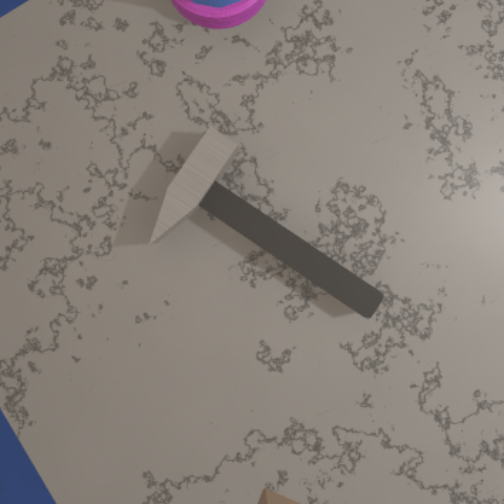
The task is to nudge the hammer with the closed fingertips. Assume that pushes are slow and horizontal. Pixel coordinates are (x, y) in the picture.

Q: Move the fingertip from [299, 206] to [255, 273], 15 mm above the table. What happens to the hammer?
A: It slides, and turns clockwise by about 35° (seen from above).
